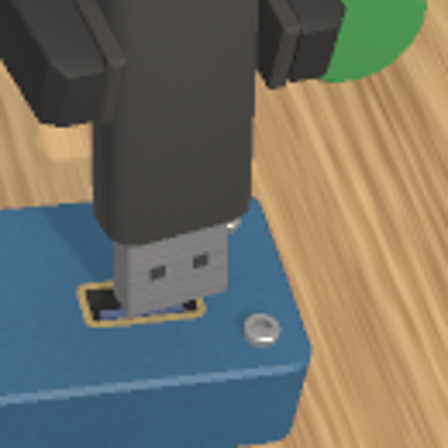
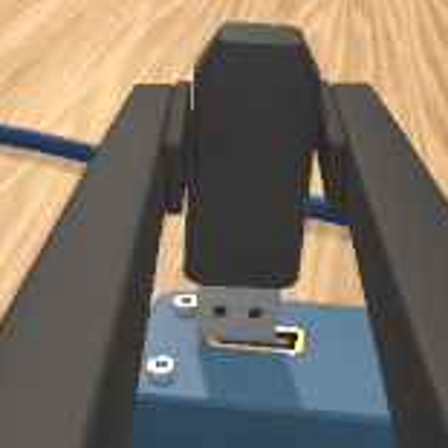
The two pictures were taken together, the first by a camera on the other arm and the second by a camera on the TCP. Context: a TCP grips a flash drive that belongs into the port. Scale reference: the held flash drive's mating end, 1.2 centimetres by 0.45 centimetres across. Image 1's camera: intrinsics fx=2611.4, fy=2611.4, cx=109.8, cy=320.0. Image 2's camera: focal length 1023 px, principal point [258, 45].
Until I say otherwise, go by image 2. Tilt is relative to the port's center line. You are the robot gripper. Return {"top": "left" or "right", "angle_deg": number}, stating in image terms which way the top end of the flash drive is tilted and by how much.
{"top": "right", "angle_deg": 3}

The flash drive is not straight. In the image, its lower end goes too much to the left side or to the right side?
left

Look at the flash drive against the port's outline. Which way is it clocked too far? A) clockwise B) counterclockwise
B

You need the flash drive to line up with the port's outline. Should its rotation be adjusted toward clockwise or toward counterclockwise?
It should be adjusted toward clockwise.

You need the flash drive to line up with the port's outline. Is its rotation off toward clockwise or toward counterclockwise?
It's off toward counterclockwise.

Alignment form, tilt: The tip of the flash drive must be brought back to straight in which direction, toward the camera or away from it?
The tip must be brought back 10° toward the camera.

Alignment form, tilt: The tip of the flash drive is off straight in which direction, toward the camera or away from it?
The tip is off straight by 10° away from the camera.

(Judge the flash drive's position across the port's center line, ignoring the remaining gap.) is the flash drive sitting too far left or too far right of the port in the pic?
too far left
